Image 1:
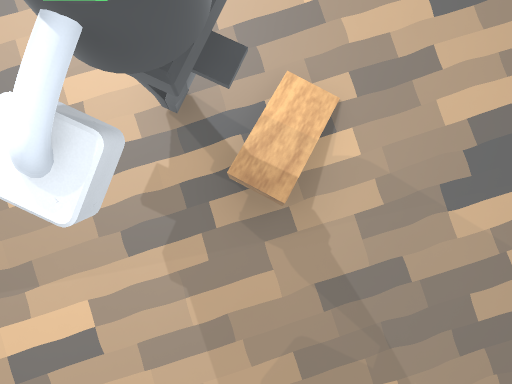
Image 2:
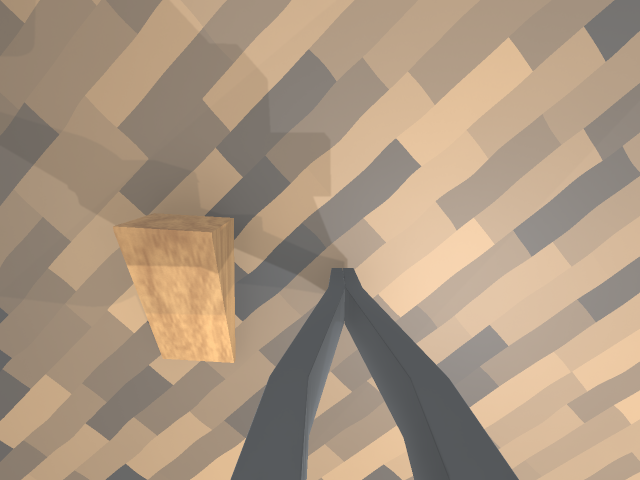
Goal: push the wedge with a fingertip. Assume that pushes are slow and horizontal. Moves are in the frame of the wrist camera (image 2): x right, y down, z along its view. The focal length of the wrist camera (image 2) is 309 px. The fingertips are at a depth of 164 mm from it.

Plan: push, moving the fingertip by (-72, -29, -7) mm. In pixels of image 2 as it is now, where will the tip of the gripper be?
(201, 229)

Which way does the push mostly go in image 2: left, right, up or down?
left

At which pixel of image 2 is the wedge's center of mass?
(187, 278)

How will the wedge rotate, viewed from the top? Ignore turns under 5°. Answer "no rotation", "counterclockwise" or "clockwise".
counterclockwise

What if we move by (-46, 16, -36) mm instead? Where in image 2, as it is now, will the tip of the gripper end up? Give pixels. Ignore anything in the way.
(237, 334)

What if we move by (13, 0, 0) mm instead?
(366, 284)
